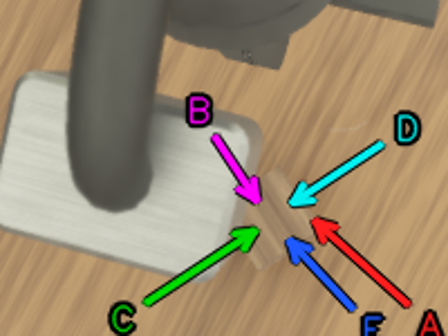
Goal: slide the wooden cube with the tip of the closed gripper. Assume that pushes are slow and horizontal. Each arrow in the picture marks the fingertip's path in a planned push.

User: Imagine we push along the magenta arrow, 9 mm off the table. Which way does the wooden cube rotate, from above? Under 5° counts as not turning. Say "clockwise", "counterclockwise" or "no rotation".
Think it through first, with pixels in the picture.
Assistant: The push goes from (215, 137) to (256, 199).
In the picture, it goes mostly down.
The center of mass is at (270, 219).
The push's line passes through the center of mass.
Pushing down, through the center of mass, slides it with almost no turn.
Answer: no rotation
